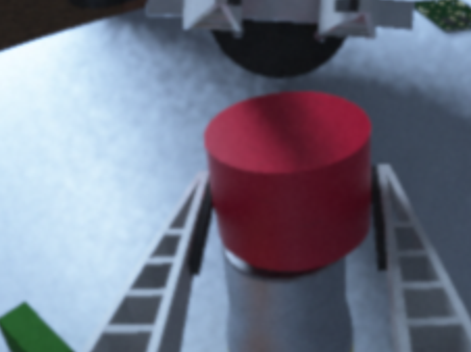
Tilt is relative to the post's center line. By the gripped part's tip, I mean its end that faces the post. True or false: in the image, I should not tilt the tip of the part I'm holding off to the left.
False
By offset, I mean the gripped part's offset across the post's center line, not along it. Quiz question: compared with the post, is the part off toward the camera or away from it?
Toward it
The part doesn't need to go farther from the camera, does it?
Yes, it does.
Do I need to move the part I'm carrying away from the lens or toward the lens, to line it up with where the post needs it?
I need to move it away from the lens.
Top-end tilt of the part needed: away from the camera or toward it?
The top end needs tilting 2° toward the camera.
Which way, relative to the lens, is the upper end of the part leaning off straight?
Away from the lens
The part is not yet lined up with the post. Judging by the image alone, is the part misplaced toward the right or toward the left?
Toward the right
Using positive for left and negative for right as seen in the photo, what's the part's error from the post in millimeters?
-3.0 mm
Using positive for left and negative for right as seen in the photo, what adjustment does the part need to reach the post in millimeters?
+3.0 mm
